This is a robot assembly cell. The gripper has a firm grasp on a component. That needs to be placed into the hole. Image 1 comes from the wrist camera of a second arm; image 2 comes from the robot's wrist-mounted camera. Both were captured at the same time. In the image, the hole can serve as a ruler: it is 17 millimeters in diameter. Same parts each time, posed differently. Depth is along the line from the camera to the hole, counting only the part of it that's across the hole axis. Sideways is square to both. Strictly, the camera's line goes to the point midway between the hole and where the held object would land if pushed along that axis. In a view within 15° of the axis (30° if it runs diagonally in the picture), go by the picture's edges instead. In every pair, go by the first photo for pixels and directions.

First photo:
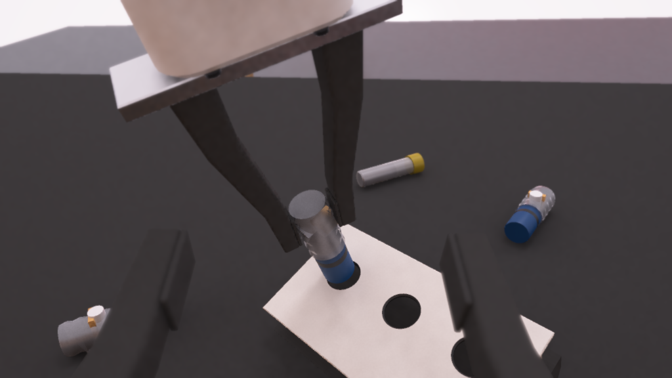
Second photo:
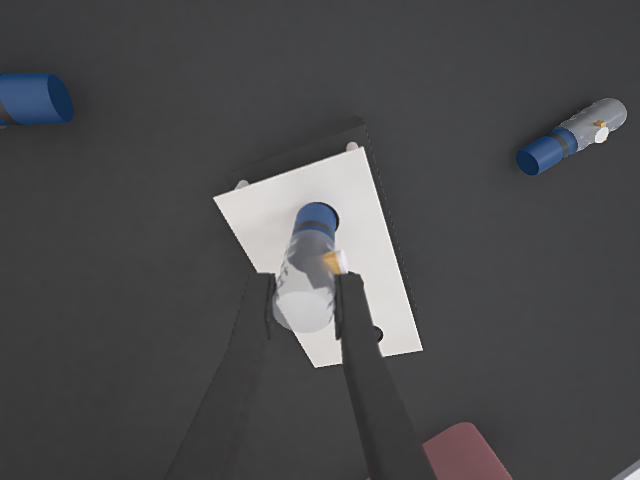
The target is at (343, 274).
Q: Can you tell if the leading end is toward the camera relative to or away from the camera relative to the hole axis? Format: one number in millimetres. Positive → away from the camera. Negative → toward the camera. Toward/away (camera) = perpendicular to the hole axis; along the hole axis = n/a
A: +1.9

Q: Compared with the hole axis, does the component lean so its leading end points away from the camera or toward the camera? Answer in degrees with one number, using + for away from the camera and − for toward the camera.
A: +1

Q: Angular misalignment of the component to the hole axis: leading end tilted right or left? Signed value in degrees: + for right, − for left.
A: 0

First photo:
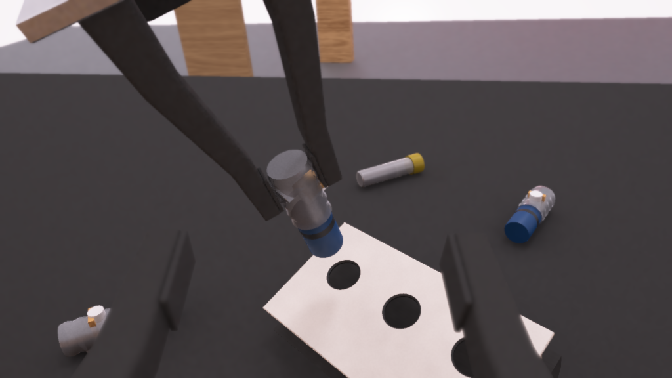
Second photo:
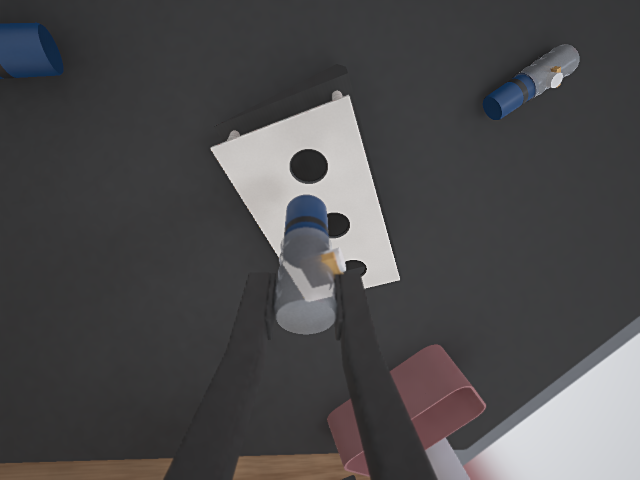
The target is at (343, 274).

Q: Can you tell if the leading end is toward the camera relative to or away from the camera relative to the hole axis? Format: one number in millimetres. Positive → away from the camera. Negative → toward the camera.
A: -3.5

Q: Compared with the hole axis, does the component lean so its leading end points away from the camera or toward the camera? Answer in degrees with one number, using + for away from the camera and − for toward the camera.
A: 0

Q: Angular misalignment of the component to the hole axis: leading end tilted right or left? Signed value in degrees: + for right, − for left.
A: 0

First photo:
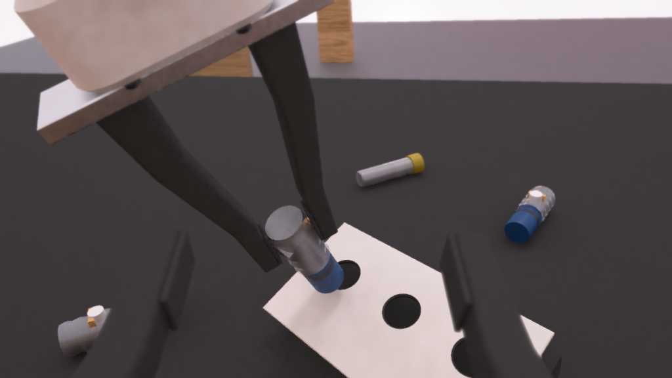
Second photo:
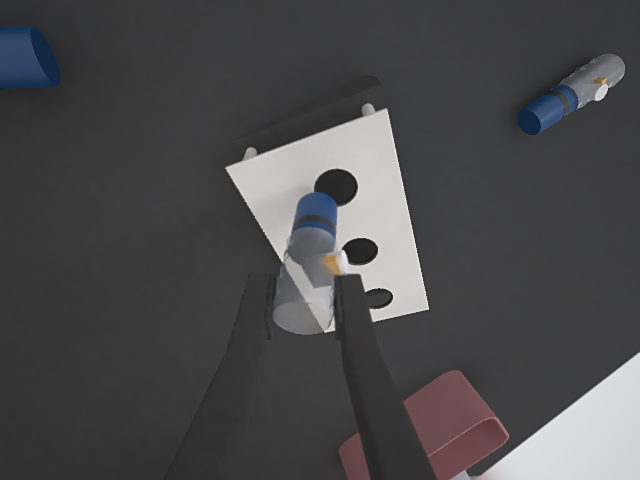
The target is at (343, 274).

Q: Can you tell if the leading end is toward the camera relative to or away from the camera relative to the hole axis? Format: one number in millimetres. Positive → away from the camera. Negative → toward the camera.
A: -4.7

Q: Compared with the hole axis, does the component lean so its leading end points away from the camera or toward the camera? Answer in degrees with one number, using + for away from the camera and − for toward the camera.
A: +5

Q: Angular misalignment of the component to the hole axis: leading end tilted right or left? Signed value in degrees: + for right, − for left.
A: +6

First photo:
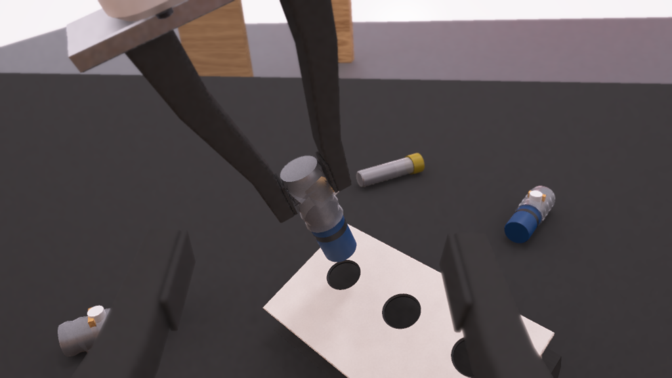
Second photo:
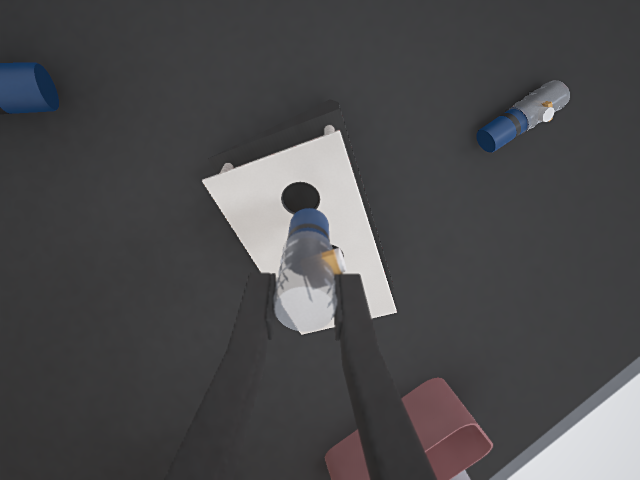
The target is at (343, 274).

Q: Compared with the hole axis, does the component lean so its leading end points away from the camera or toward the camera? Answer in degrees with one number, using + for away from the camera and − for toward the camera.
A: -7

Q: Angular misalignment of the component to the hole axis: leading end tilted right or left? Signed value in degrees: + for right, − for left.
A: +2

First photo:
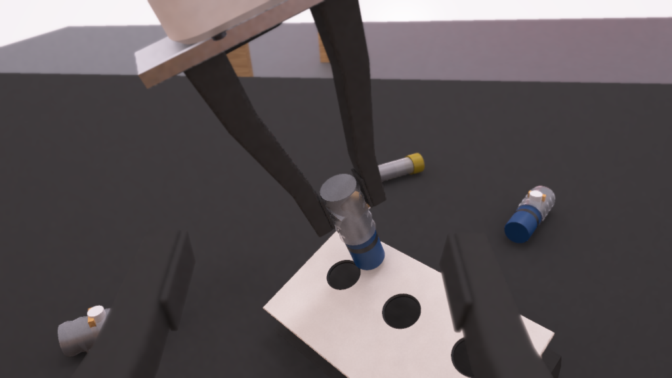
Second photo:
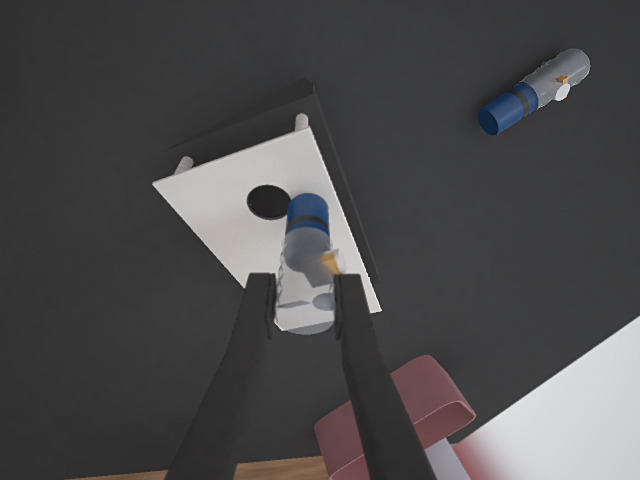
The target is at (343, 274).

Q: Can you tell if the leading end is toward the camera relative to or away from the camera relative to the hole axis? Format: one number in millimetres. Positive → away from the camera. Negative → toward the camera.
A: +1.1

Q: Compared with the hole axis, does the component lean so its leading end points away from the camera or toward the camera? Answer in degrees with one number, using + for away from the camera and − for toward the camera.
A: -2

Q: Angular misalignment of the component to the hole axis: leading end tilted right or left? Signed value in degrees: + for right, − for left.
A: +1

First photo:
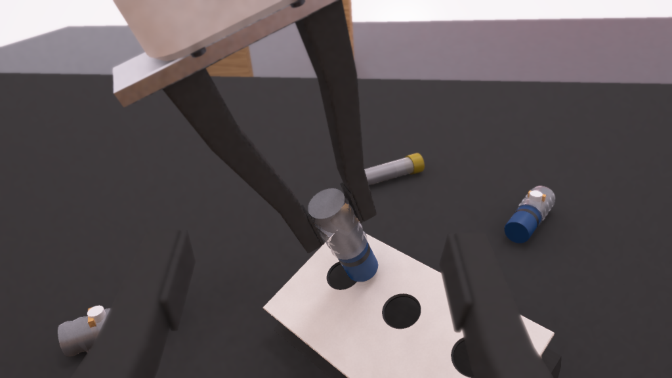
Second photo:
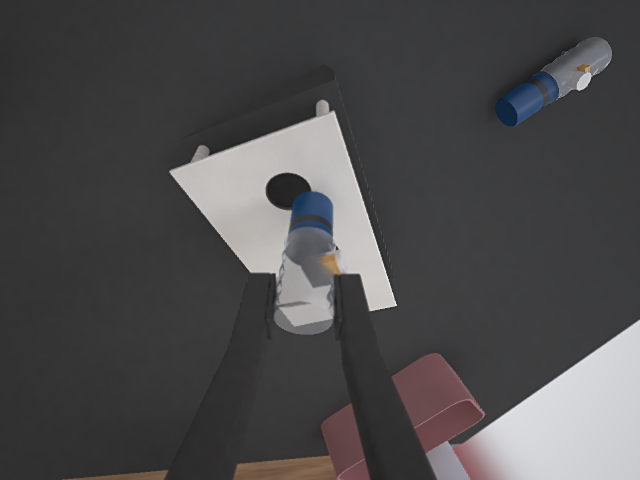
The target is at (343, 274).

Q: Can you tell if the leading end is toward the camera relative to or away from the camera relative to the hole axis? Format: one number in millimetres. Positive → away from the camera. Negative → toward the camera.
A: -4.1

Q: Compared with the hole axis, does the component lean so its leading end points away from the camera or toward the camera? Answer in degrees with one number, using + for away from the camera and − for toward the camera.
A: 0

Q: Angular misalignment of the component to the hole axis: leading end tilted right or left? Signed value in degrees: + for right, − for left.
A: +3
